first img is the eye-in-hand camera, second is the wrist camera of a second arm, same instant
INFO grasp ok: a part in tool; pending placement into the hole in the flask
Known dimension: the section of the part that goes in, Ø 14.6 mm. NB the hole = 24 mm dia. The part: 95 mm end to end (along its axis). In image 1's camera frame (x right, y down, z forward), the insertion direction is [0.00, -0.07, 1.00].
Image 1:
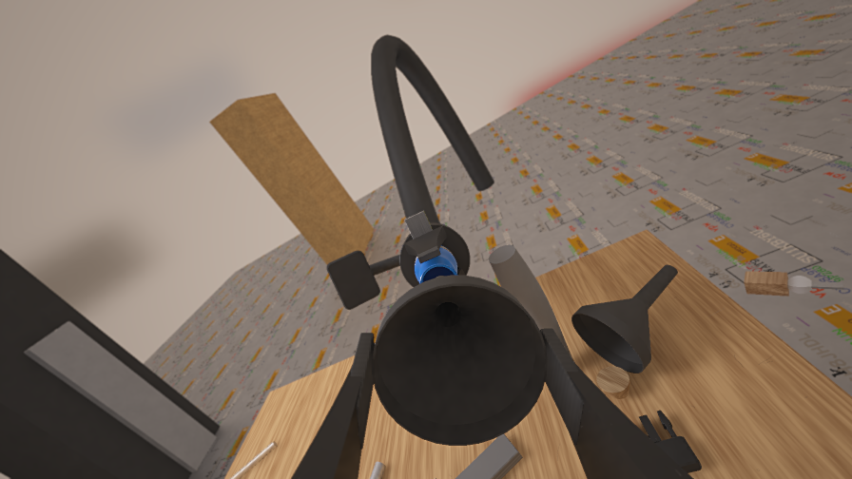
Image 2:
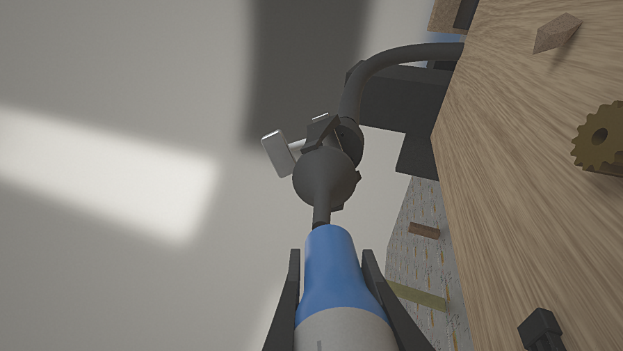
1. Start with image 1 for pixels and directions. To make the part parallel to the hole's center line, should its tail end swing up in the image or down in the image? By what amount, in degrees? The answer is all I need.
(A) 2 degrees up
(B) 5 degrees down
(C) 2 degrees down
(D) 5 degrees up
D
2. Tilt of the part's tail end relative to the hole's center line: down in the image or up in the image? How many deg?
down, 5 degrees
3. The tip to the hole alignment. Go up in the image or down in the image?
down
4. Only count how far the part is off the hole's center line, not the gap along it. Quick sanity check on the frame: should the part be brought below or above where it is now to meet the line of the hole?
Below
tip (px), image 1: x=441, y=284
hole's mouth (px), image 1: x=439, y=283
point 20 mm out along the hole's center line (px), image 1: x=441, y=290
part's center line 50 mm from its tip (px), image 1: x=448, y=316
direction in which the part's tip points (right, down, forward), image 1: [-0.01, -0.16, 0.99]
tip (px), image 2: x=320, y=228
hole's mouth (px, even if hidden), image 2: x=328, y=245
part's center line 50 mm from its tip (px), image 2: x=323, y=195
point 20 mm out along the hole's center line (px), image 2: x=326, y=226
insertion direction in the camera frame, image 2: [-0.01, 0.31, -0.95]
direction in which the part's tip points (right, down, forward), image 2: [-0.09, 0.33, -0.94]
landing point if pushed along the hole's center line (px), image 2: x=322, y=247
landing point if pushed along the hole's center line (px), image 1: x=439, y=277
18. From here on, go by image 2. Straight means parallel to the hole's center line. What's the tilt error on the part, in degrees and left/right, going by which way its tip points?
5° left
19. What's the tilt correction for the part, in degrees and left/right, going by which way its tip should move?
5° right
